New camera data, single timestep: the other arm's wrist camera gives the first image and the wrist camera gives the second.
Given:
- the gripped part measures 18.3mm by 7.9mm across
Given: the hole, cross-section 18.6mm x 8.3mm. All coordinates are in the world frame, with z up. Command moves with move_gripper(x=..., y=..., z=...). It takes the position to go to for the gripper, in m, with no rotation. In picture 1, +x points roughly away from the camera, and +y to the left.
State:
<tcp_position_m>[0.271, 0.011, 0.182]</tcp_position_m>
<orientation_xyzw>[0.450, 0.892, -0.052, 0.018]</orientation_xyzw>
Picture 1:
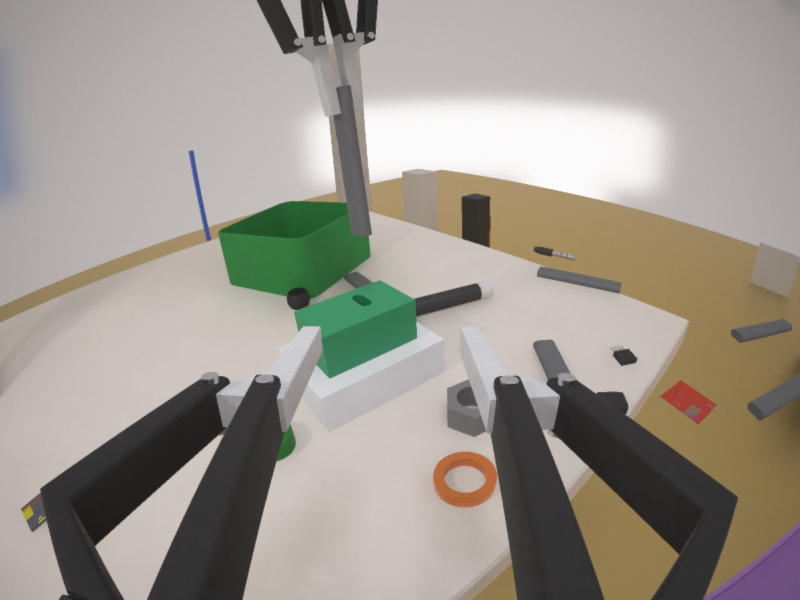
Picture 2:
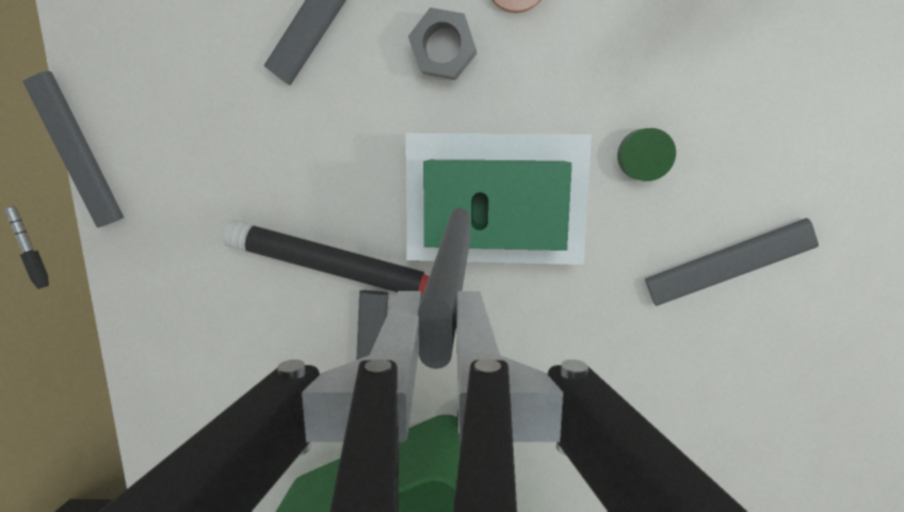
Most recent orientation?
[0.450, 0.892, -0.052, 0.018]
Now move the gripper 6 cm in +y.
move_gripper(x=0.271, y=0.071, z=0.182)
